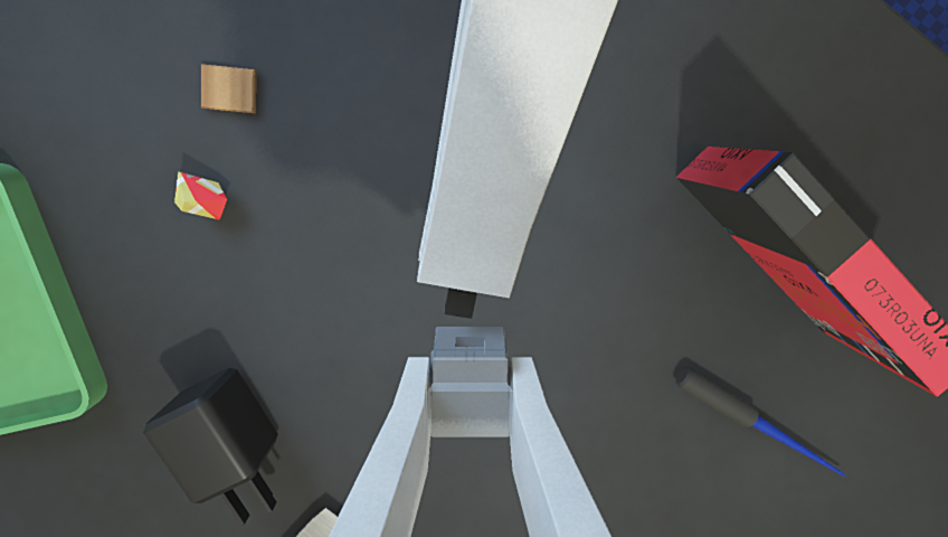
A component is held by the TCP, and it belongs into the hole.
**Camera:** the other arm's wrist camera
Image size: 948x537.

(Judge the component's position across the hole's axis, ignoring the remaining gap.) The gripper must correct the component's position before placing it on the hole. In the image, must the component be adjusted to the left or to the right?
To the right
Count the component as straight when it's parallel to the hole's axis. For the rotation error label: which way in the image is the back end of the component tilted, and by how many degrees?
Right, 11°
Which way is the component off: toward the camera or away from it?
Away from the camera, 2.9 mm.
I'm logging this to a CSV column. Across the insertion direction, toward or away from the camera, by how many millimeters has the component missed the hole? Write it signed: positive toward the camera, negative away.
-2.9
